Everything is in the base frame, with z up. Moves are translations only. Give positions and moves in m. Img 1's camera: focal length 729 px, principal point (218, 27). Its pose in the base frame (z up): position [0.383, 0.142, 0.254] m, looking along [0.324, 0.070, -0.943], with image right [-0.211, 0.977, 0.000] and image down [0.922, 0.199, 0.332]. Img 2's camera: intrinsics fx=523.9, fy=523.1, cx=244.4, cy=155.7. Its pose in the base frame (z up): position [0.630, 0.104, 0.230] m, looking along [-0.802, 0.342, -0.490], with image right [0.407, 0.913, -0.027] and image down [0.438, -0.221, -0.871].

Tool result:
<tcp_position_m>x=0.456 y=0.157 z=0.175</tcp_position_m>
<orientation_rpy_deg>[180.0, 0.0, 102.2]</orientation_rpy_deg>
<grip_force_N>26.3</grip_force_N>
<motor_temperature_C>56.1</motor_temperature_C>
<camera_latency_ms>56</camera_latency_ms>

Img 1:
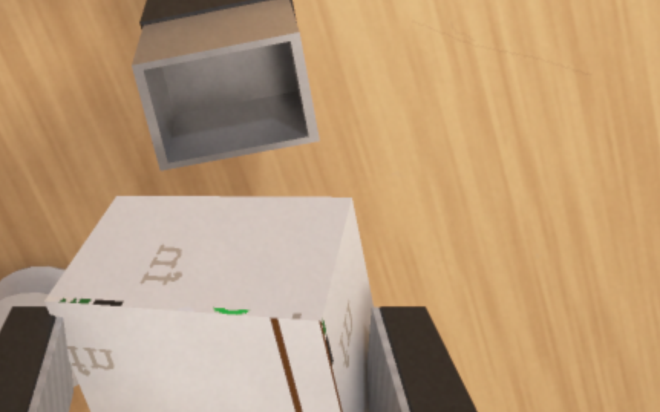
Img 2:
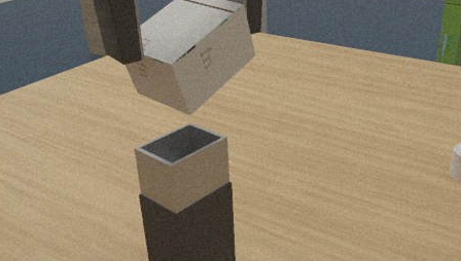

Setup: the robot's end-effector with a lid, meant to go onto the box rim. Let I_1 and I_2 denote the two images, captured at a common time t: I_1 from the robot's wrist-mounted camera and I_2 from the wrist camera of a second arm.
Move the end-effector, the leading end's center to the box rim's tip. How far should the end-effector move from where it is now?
x=-0.011 y=-0.005 z=-0.033
